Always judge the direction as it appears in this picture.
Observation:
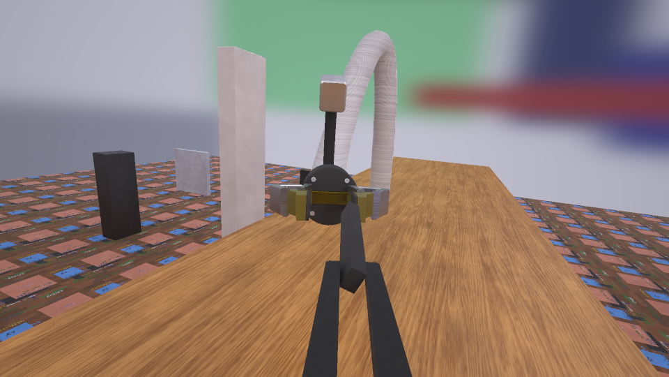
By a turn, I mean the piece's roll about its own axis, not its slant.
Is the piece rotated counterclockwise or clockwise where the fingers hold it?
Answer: clockwise
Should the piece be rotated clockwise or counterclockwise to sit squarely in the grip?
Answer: counterclockwise
